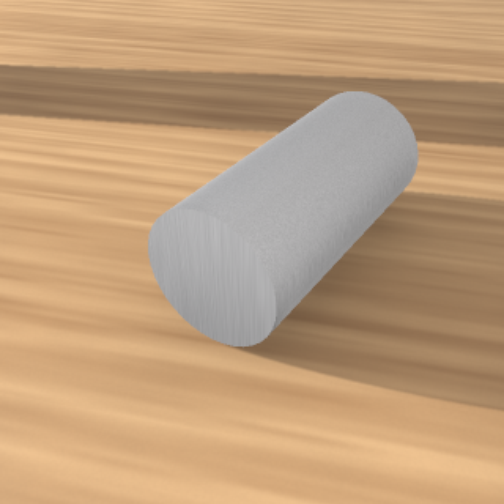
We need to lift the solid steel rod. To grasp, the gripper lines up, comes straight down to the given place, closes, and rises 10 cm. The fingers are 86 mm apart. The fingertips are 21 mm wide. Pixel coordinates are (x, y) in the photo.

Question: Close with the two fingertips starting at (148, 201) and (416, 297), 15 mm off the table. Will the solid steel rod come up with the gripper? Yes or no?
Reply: Yes
